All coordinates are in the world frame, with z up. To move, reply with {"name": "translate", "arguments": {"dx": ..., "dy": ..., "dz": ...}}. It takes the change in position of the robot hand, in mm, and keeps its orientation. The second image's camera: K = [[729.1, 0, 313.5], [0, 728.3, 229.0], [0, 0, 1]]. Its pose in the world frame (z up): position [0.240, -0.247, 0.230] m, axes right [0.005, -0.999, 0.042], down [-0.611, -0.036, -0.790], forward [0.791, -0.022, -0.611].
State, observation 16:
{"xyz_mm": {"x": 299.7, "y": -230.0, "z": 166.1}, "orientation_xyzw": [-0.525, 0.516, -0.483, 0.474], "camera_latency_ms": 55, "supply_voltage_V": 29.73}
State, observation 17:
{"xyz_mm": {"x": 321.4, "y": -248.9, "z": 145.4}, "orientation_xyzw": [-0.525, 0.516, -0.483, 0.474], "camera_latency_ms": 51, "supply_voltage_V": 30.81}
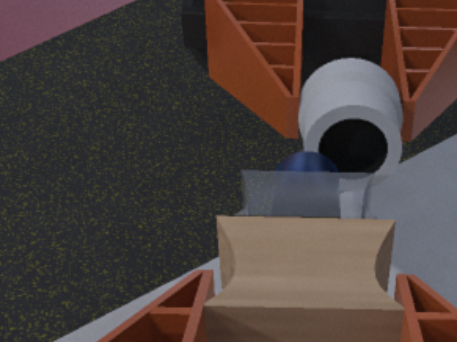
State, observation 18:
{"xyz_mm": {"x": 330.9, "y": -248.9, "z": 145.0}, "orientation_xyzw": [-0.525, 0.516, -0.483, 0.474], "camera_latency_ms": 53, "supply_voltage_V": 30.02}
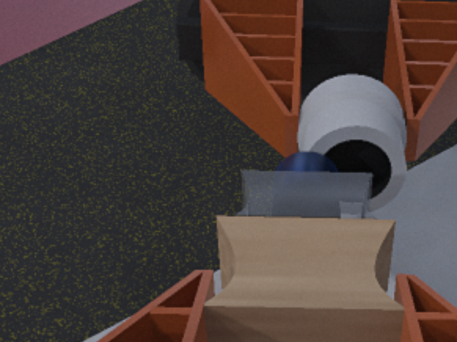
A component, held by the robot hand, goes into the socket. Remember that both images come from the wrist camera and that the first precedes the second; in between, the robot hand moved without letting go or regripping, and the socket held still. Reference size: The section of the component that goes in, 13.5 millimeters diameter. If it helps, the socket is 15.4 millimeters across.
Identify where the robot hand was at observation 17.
{"x": 321.4, "y": -248.9, "z": 145.4}
